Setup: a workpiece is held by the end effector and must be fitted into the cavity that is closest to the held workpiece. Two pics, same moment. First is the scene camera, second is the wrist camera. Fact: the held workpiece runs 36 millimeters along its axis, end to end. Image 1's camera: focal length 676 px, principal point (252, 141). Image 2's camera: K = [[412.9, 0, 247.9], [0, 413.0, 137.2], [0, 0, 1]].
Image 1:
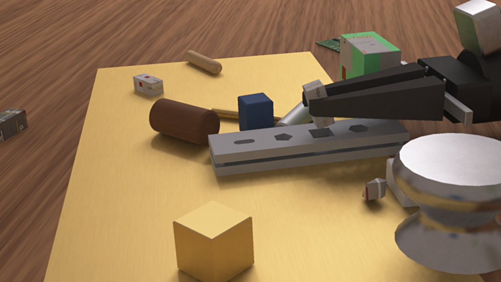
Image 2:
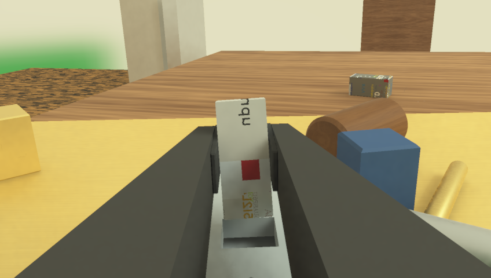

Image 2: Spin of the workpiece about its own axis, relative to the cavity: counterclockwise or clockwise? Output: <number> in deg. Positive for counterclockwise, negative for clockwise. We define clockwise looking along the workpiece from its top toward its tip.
0.0

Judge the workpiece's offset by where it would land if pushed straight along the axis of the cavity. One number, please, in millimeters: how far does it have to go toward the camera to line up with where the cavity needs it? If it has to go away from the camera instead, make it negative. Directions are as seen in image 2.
-2.6 mm

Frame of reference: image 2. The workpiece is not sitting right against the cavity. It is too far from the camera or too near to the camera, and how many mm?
Too near to the camera, by 2.6 mm.

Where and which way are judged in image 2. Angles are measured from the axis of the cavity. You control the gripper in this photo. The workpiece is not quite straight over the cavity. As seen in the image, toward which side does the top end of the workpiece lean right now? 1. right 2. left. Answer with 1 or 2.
2

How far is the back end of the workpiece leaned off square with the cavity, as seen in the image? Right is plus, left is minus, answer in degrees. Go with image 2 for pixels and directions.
-2.1°

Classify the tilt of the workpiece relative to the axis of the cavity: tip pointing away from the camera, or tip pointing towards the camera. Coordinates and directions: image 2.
Towards

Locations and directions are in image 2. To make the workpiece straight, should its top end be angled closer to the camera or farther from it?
It should be angled closer to the camera.
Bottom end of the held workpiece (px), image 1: (324, 123)
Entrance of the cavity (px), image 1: (321, 132)
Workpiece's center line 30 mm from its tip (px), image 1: (314, 91)
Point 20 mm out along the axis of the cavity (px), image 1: (321, 110)
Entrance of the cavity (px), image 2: (248, 231)
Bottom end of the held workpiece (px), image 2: (248, 213)
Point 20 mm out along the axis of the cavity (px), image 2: (247, 175)
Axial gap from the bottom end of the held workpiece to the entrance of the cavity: 8.3 mm
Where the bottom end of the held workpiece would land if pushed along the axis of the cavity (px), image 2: (249, 236)
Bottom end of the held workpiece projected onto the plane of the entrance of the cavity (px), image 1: (324, 132)
